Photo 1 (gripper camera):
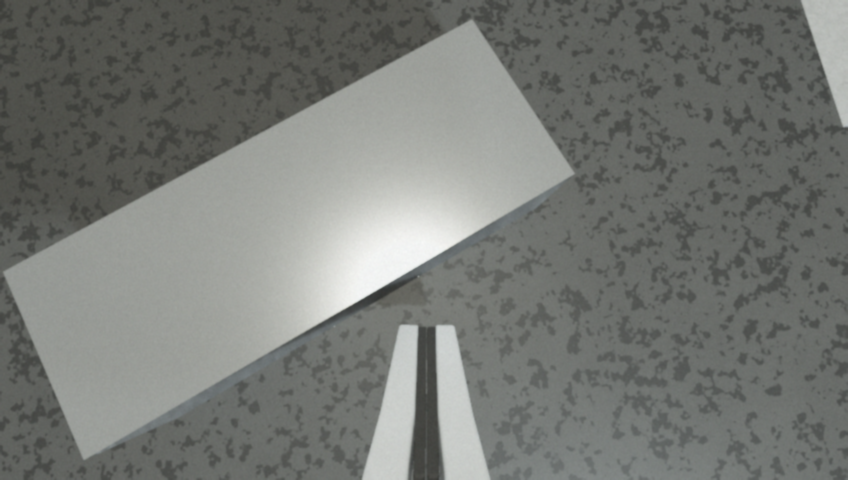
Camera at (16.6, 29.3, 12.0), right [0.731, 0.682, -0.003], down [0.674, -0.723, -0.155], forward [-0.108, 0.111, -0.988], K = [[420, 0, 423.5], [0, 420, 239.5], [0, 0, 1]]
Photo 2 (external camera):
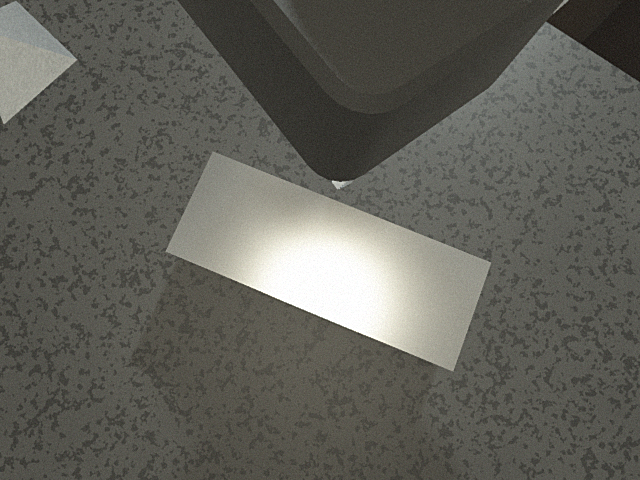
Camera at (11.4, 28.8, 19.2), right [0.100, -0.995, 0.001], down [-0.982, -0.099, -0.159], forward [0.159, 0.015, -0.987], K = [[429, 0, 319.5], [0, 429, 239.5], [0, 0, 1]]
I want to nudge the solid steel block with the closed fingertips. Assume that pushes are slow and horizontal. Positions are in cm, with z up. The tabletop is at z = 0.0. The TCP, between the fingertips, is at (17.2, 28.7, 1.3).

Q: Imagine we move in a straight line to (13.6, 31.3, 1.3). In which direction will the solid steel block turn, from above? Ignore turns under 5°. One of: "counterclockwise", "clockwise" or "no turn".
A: counterclockwise

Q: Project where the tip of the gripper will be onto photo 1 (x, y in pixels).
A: (395, 171)

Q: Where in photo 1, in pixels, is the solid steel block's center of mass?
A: (313, 234)

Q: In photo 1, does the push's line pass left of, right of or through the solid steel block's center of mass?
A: Right of it
